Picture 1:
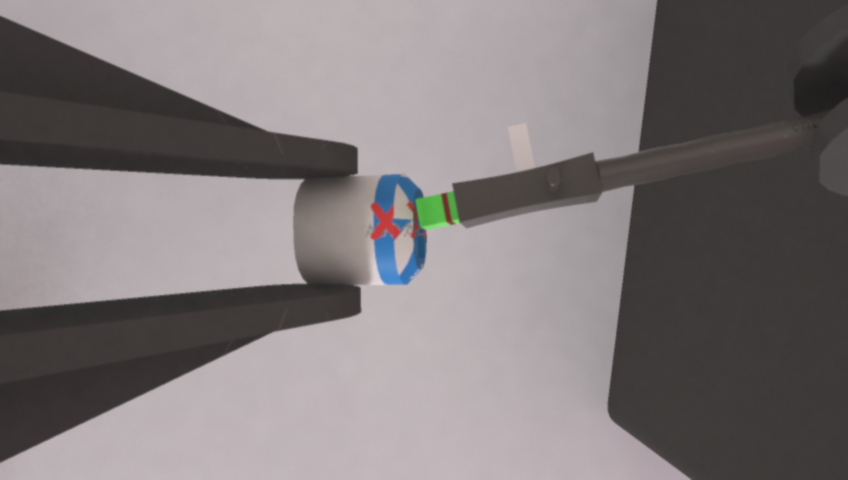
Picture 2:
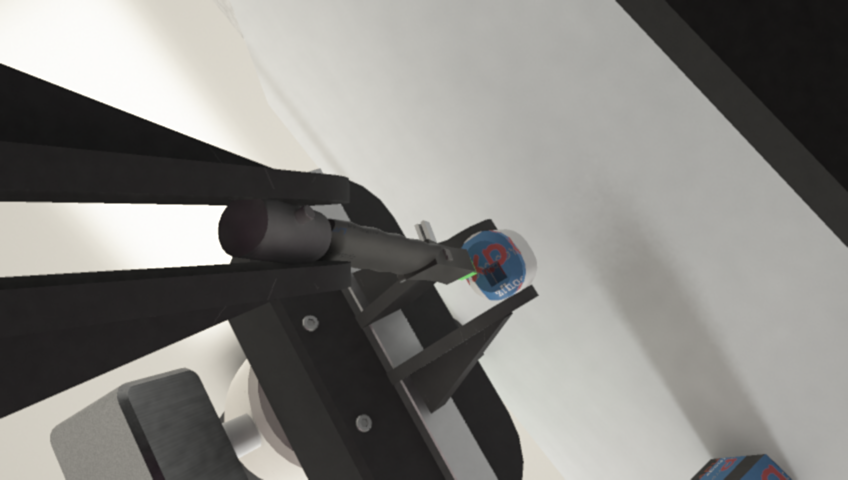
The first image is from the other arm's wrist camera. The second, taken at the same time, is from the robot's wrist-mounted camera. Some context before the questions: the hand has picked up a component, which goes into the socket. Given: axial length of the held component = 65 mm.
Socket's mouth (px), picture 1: [421, 244]
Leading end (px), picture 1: [420, 215]
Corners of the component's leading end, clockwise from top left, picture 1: [415, 199], [421, 203], [426, 230], [420, 227]
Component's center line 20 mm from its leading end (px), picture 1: [574, 182]
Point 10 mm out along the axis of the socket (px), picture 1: [492, 243]
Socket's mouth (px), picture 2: [494, 273]
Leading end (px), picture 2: [466, 269]
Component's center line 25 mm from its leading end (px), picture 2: [410, 258]
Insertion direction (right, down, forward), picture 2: [0.40, -0.04, 0.91]
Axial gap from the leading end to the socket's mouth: 1.0 mm
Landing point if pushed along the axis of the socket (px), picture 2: [468, 268]
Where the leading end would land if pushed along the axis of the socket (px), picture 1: [413, 215]
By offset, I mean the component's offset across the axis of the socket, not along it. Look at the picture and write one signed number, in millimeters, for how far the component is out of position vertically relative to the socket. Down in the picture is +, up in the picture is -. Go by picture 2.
-2.7 mm
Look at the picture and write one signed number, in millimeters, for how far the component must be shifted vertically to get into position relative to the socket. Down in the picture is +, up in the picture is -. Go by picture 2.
+2.7 mm
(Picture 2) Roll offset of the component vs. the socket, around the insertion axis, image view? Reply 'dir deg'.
cw 6
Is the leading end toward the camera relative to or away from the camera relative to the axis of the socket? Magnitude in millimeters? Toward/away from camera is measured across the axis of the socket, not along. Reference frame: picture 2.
5.3 mm away
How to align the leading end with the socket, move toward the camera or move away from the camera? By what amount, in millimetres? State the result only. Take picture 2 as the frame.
5.3 mm toward
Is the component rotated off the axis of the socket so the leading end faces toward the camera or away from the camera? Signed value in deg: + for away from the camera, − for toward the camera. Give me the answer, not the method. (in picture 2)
-1
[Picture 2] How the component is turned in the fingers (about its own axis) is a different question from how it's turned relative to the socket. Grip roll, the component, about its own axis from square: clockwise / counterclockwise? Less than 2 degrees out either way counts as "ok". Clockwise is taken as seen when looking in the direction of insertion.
Counterclockwise
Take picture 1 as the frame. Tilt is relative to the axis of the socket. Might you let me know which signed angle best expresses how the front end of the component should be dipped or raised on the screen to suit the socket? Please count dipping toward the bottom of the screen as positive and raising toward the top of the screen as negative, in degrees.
-10°
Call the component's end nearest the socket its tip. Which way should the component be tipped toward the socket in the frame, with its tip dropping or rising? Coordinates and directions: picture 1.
rising
